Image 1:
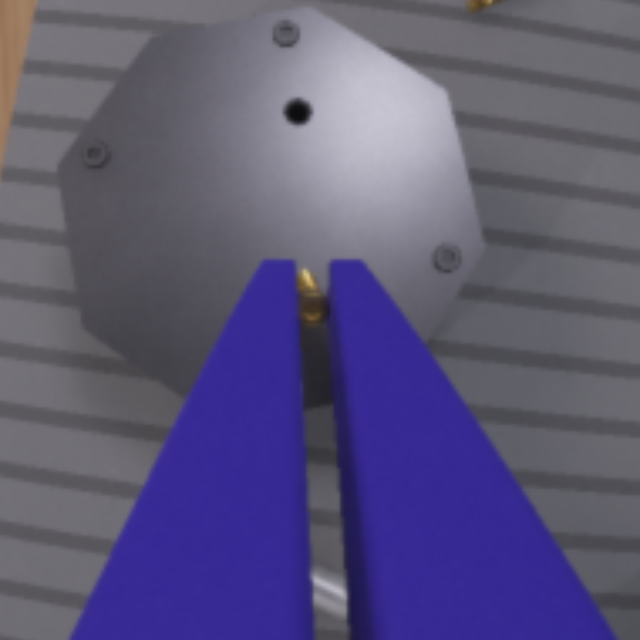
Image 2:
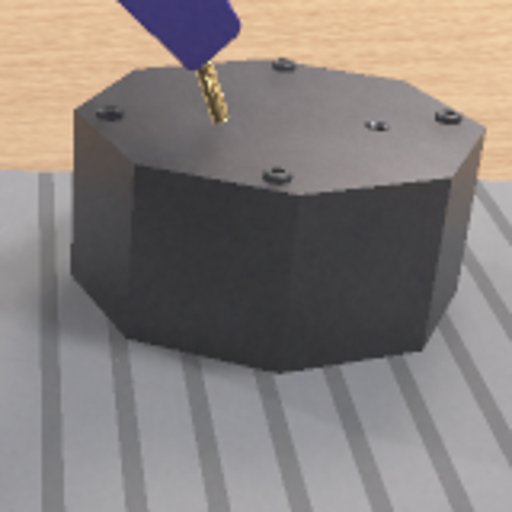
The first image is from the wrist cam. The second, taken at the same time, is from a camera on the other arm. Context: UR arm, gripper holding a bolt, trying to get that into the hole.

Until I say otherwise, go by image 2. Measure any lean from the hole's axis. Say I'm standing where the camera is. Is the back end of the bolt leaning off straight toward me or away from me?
Toward
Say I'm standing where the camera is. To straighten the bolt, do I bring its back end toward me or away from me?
Away
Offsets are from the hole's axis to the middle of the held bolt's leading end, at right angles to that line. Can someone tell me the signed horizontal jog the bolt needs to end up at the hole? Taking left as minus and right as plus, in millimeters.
+34.0 mm
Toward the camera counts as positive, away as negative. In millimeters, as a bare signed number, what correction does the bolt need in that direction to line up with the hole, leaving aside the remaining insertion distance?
-12.6
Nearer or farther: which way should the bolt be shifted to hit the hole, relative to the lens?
Farther
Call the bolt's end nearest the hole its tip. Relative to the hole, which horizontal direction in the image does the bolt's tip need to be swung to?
Left
